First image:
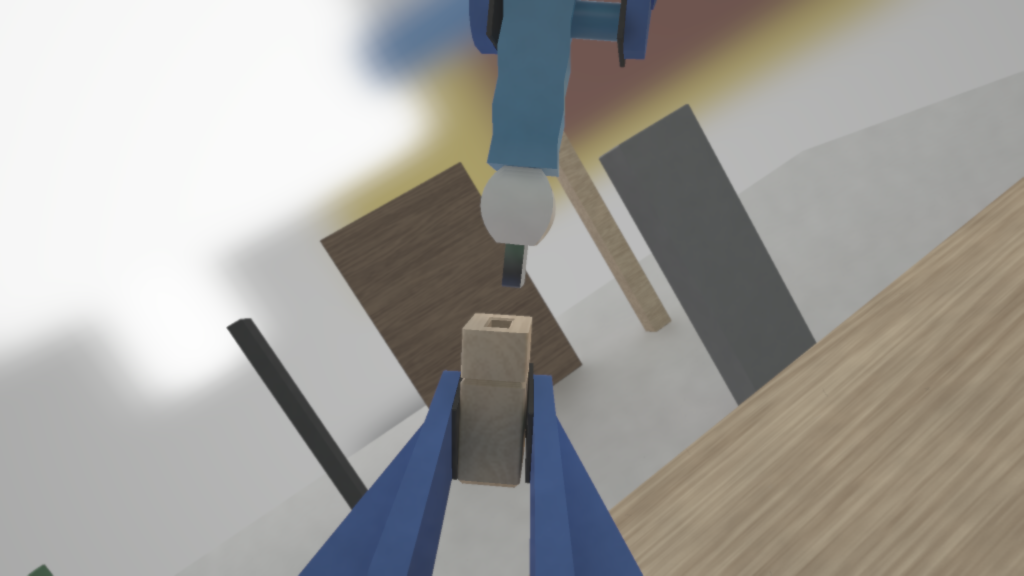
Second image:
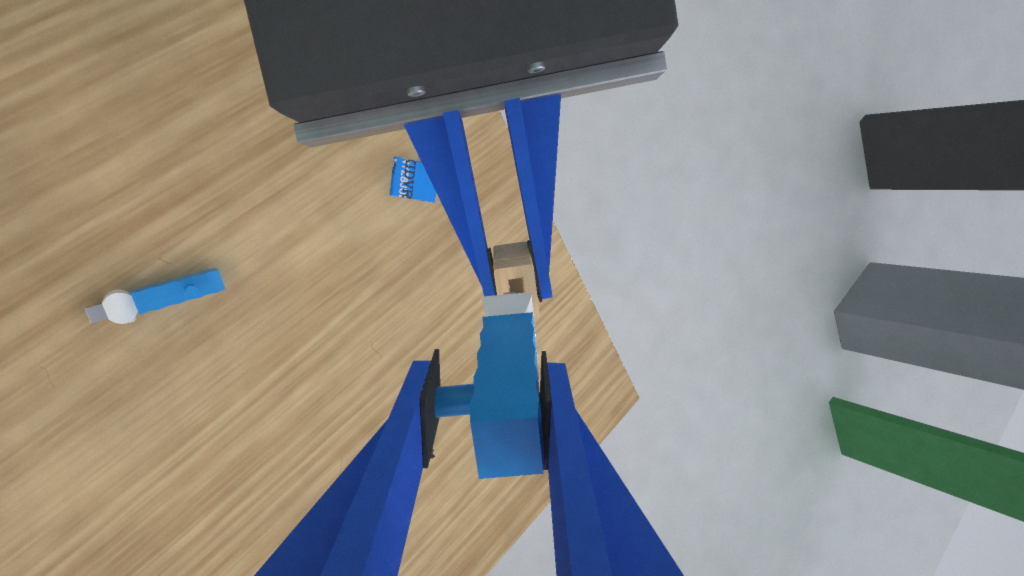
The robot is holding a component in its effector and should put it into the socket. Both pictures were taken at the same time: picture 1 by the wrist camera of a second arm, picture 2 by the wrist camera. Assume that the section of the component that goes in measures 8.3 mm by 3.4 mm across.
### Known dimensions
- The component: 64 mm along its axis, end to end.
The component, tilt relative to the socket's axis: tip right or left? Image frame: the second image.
right

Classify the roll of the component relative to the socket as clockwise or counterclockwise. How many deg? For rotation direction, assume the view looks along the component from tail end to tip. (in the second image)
clockwise, 1.8 degrees

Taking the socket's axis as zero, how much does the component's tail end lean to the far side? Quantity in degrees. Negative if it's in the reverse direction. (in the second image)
1.5
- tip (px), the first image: [513, 285]
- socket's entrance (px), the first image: [499, 322]
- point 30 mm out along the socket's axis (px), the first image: [507, 157]
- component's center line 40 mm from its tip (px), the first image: [535, 61]
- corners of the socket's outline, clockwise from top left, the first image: [491, 317], [512, 318], [508, 327], [486, 326]
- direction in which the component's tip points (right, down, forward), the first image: [-0.10, 0.99, 0.12]
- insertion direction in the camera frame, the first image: [-0.05, 0.99, 0.14]
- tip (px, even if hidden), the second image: [511, 305]
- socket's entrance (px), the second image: [517, 293]
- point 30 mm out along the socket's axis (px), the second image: [522, 334]
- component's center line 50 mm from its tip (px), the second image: [508, 402]
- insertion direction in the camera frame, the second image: [-0.04, -0.33, 0.94]
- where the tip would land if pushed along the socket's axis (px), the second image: [510, 297]
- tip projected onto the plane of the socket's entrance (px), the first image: [511, 322]

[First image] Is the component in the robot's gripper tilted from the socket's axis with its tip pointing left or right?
left

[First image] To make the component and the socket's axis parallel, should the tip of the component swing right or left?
right

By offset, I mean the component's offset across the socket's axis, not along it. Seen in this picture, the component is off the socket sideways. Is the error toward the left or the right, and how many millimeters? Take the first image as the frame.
Toward the right, 2.2 mm

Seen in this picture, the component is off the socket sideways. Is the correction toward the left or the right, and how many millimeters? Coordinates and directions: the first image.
Toward the left, 2.2 mm
